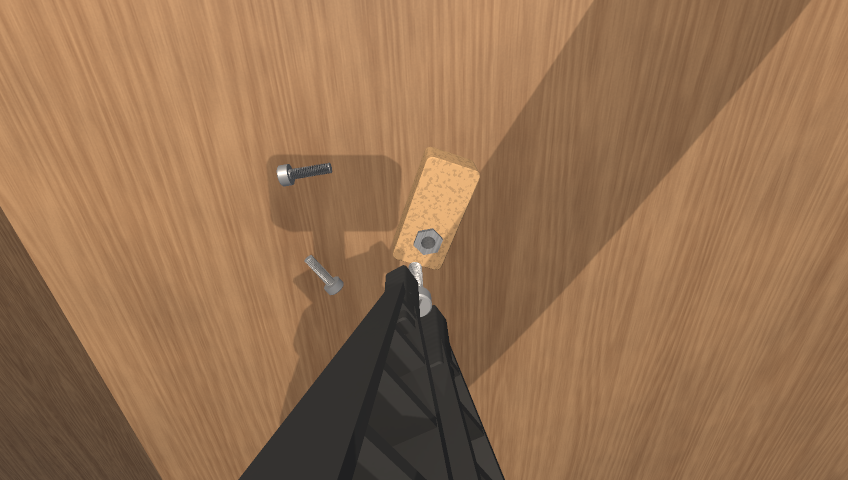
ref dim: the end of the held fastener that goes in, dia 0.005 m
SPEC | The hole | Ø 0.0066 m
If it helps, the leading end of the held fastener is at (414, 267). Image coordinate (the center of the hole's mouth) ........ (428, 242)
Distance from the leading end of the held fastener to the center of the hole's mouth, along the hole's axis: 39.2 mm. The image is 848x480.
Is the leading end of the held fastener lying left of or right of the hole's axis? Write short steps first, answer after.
Tip at (414, 267), hole at (428, 242)
Gap along the axis ≈ 39.2 mm
Pushed straight in, it lands at (412, 220)
Its miss has a component of 13.6 px left
Scale that way ≈ 2.2 px/mm
Offset = 13.6 / 2.2 = 6.2 mm
Final answer: Left
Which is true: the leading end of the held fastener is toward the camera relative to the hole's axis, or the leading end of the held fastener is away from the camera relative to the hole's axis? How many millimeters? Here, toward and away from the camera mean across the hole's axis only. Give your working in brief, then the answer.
Tip at (414, 267), hole at (428, 242)
Gap along the axis ≈ 39.2 mm
Pushed straight in, it lands at (412, 220)
Its miss has a component of 23.9 px toward the camera
Scale that way ≈ 1.95 px/mm
Offset = 23.9 / 1.95 = 12.3 mm
Final answer: Toward, 12.3 mm
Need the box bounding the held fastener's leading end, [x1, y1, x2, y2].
[408, 261, 421, 272]
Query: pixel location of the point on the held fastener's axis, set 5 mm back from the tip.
(415, 275)
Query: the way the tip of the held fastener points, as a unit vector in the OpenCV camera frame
[-0.05, -0.48, 0.87]
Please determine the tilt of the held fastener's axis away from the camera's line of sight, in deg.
33°
